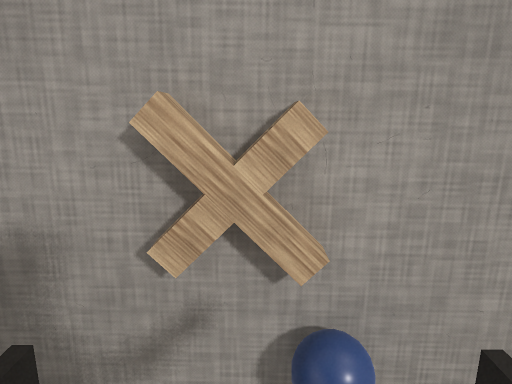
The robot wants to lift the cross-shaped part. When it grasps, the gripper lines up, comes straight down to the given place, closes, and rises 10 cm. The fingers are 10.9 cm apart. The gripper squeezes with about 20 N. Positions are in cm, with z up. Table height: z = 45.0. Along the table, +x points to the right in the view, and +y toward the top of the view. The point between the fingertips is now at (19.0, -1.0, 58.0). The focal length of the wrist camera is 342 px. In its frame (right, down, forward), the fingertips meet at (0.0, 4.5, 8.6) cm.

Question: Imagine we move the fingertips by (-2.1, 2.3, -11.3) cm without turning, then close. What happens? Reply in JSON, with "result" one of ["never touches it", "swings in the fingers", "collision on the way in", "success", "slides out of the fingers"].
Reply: {"result": "success"}
